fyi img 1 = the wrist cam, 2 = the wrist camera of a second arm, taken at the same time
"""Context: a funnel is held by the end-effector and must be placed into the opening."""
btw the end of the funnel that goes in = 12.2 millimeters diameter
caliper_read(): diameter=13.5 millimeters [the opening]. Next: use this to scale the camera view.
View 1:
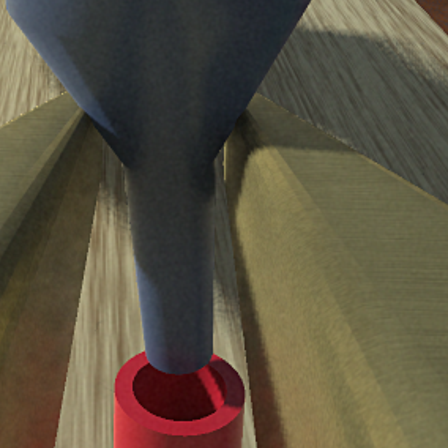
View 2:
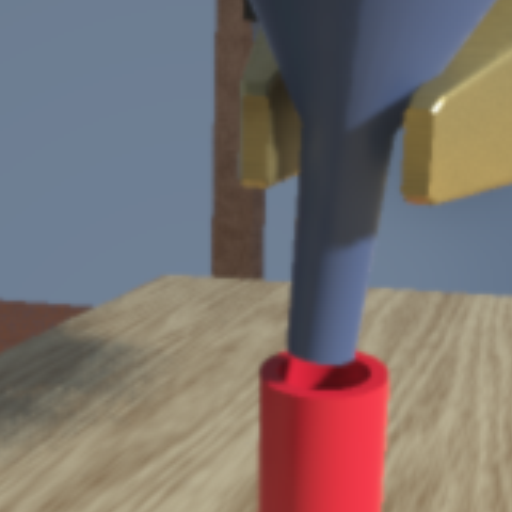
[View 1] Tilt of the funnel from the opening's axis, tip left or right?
right
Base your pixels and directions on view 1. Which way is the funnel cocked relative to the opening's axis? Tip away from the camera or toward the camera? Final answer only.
away
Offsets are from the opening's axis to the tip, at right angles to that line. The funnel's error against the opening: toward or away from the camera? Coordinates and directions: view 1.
Away
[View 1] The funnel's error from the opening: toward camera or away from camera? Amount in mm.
Away from camera, 2.7 mm.
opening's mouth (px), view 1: [179, 387]
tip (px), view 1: [179, 350]
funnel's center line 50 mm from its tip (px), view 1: [160, 16]
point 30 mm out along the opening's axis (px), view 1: [186, 196]
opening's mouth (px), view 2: [324, 371]
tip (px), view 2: [320, 351]
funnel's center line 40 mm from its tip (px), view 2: [357, 58]
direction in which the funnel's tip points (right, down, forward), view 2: [-0.09, 0.90, 0.44]
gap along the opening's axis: 0.0042 m
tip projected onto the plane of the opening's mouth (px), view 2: [319, 378]
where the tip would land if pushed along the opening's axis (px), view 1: [178, 374]
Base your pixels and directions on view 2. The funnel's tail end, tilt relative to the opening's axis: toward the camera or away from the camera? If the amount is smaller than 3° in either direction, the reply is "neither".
neither
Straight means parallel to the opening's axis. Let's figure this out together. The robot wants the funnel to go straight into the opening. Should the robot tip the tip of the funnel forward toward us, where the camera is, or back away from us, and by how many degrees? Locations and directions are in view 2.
Back away from us, 2 degrees.
